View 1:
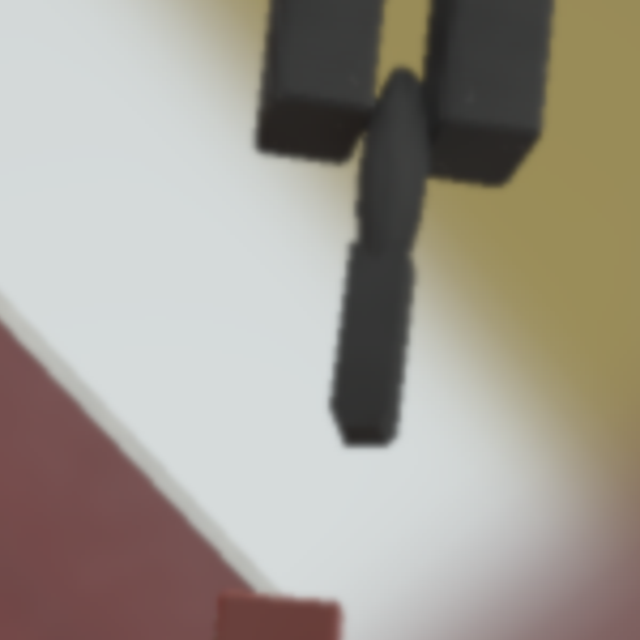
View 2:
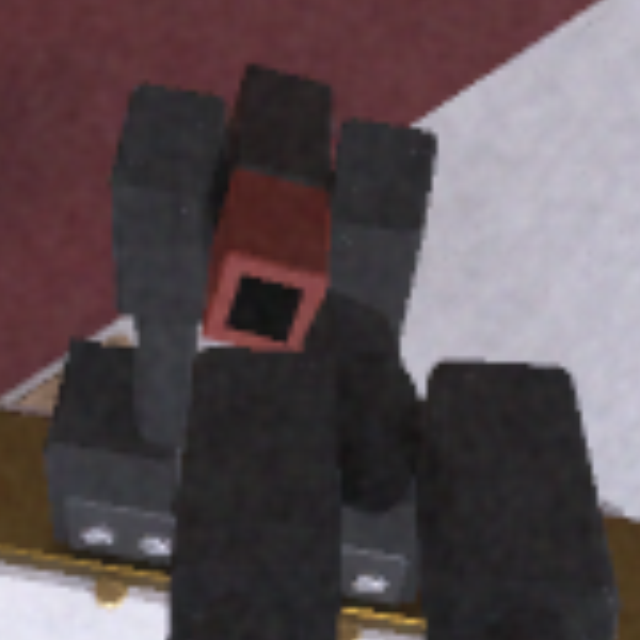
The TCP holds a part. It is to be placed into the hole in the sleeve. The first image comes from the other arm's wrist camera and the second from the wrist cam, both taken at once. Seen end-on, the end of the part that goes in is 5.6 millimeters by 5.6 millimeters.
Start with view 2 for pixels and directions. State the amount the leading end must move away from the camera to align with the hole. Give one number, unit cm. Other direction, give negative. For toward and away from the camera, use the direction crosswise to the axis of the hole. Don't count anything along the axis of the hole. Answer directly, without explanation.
0.9
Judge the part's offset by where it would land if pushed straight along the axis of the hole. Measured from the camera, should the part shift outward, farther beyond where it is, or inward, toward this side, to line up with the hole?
Outward
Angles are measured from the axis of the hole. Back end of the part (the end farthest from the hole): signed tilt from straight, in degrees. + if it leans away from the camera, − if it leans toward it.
-15°
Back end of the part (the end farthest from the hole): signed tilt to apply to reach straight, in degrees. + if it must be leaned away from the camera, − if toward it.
15°
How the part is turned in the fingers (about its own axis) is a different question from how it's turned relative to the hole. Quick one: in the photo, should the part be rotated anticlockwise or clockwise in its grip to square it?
It should be rotated anticlockwise in its grip.
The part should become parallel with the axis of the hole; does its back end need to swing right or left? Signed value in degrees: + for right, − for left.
-4
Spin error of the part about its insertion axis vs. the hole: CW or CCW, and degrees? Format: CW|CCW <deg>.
CW 11
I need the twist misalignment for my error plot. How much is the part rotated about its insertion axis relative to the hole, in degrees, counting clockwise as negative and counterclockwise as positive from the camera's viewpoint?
-11°
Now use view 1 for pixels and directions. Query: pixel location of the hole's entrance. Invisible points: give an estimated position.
[283, 602]
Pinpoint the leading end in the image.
[361, 437]
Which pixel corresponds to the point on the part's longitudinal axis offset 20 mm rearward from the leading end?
[383, 253]
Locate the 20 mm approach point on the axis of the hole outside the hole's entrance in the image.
[306, 374]
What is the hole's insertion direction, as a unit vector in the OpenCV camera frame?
[-0.10, 0.99, -0.04]
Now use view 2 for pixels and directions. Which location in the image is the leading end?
[341, 324]
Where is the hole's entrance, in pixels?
[264, 308]
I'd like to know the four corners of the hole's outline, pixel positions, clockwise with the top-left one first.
[241, 273], [304, 289], [286, 343], [224, 327]
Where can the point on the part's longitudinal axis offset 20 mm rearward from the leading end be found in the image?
[360, 395]
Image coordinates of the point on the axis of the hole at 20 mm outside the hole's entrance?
[255, 423]
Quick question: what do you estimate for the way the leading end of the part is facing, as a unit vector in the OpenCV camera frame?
[-0.03, -0.30, 0.95]
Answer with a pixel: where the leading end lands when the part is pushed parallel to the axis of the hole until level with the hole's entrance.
[343, 229]
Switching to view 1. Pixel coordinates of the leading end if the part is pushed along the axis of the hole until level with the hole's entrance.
[343, 621]
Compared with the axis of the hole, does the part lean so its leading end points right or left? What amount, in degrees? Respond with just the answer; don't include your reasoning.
left, 1°
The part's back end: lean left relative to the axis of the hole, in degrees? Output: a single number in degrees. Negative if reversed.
-1
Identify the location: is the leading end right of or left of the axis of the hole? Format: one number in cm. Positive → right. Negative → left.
0.5
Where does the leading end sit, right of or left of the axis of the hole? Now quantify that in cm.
right, 0.5 cm
